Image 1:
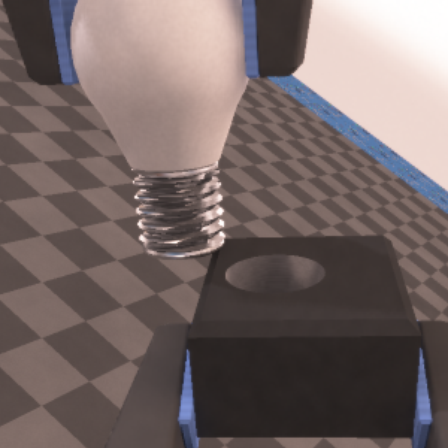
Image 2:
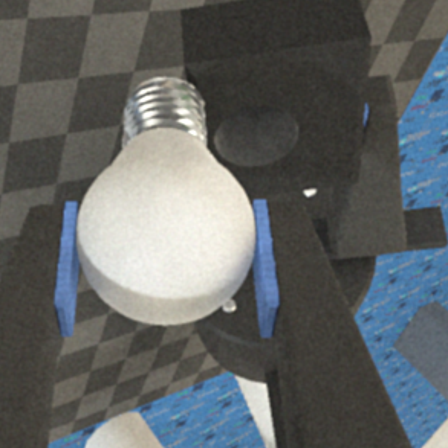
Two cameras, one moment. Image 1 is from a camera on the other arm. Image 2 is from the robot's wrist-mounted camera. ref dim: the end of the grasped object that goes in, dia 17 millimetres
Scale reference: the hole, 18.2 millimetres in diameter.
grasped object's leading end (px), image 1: (183, 247)
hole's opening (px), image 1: (275, 272)
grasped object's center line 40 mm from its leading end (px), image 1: (161, 27)
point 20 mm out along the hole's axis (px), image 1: (272, 162)
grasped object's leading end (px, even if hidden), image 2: (164, 106)
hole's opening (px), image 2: (256, 137)
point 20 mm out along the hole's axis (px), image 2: (266, 204)
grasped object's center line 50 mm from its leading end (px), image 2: (165, 296)
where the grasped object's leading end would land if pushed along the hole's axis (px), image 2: (164, 104)
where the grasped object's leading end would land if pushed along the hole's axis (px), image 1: (183, 249)

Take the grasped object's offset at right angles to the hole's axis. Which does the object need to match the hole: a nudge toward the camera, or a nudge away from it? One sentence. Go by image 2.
It needs a nudge away from the camera.

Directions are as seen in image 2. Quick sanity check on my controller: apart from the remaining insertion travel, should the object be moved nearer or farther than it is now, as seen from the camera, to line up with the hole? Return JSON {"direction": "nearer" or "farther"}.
{"direction": "farther"}

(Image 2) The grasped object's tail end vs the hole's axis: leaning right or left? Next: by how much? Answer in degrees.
left, 1 degree

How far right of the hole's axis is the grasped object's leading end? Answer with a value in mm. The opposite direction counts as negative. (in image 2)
-19.0

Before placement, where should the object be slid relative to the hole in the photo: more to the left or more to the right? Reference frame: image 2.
It should be slid more to the right.

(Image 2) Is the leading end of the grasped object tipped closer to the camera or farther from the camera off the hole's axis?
farther

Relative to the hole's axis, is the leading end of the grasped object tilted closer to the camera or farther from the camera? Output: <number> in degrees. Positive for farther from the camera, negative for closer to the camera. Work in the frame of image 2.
2
